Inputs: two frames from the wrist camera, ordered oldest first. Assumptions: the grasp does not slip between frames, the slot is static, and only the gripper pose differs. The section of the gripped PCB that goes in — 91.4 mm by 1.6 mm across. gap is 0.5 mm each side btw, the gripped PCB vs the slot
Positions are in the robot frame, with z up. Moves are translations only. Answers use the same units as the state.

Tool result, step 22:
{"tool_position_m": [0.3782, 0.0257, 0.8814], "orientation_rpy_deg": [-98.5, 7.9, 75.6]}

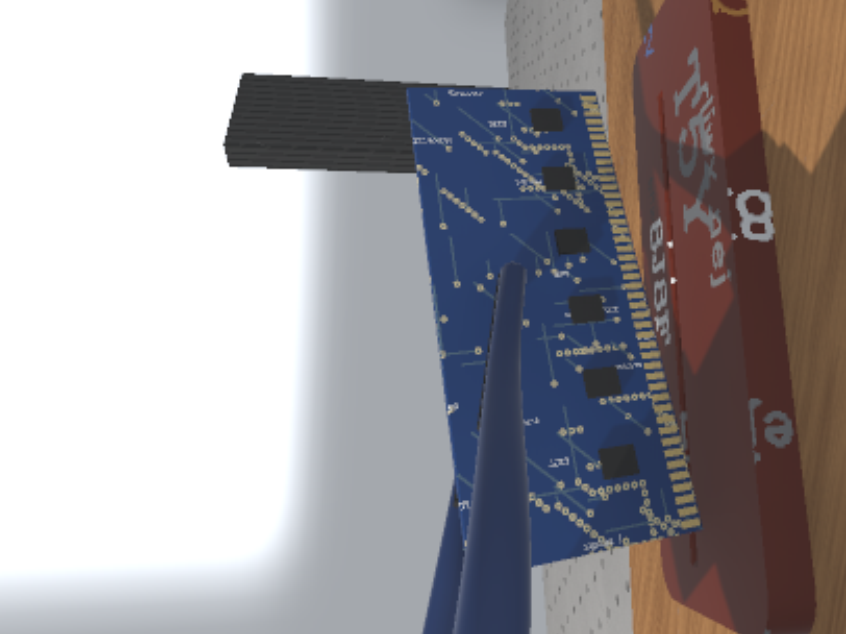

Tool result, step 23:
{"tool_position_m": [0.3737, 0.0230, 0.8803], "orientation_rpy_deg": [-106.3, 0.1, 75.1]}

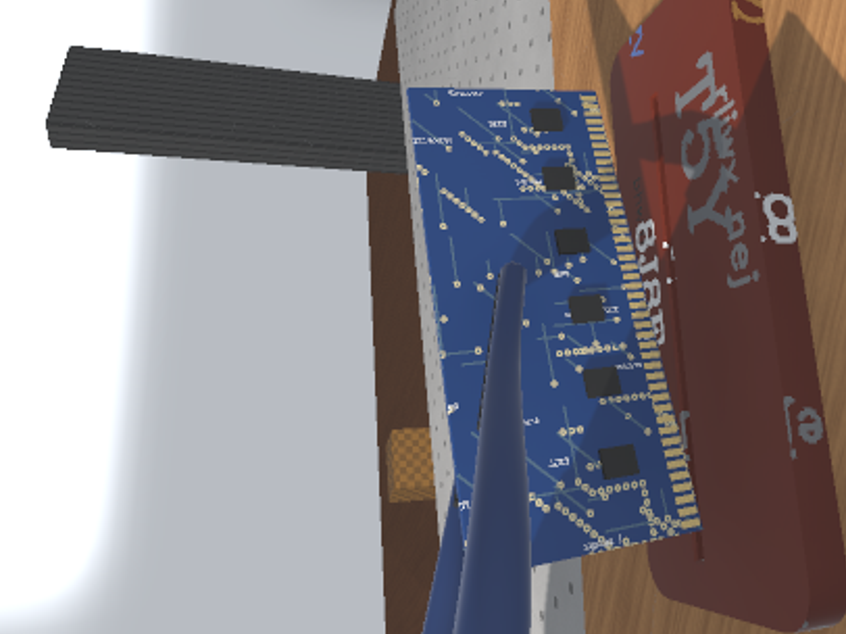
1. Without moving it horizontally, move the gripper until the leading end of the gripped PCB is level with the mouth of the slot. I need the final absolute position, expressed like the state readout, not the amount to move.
[0.3737, 0.0230, 0.8739]
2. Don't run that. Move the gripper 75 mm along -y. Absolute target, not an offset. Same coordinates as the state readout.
[0.3737, -0.0520, 0.8803]
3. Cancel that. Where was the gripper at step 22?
[0.3782, 0.0257, 0.8814]
